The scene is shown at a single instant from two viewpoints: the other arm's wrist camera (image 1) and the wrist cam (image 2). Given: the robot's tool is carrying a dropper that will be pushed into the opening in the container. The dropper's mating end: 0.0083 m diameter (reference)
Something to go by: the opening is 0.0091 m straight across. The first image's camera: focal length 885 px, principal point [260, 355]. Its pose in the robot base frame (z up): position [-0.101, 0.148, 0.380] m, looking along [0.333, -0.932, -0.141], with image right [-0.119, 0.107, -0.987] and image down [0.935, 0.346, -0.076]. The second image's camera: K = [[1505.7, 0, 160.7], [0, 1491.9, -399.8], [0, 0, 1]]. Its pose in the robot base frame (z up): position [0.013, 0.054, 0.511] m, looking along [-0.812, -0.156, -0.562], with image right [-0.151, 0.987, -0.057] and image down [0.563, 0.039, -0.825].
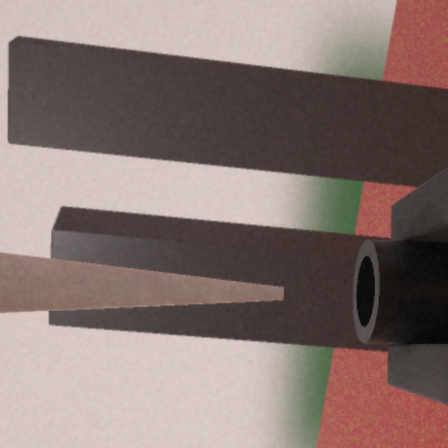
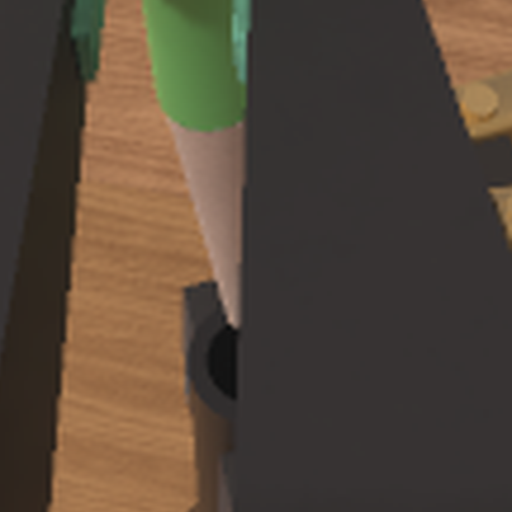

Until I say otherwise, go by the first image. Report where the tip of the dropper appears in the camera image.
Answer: [282, 293]
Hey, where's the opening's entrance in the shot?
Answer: [365, 291]
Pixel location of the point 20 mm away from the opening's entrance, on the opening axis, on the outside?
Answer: [208, 286]
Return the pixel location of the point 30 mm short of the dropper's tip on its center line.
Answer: [42, 284]
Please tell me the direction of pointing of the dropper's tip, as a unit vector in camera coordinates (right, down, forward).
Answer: [0.99, 0.03, 0.10]
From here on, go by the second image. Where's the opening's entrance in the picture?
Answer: [248, 360]
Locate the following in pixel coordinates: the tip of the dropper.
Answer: [236, 319]
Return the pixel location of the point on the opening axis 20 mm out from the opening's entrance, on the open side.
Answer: [246, 263]
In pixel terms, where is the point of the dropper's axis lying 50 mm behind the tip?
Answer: [200, 17]
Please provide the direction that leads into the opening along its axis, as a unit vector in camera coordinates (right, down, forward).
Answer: [0.05, 0.79, 0.61]
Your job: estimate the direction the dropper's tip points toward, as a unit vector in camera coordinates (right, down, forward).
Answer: [0.09, 0.79, 0.60]
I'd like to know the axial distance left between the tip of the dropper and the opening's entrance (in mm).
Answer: 10.4 mm
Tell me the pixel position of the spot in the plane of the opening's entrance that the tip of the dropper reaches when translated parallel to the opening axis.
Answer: [238, 367]
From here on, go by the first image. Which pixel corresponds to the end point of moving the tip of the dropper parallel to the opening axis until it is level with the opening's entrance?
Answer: [362, 296]
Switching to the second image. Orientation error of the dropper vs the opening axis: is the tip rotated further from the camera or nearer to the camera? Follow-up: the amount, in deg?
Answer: 0°
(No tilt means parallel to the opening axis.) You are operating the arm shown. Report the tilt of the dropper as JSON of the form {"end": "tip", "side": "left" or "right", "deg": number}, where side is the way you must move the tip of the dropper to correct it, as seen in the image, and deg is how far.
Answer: {"end": "tip", "side": "left", "deg": 2}
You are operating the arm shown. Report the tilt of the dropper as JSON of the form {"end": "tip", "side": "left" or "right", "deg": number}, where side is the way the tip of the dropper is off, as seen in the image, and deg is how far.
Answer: {"end": "tip", "side": "right", "deg": 2}
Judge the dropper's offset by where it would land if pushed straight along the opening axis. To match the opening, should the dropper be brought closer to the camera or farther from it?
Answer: Farther
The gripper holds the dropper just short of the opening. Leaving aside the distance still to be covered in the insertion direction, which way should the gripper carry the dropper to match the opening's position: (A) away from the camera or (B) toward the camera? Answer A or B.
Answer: A
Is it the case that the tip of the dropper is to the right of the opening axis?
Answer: no
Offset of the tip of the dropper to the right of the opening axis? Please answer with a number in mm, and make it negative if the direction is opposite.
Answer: -1.2
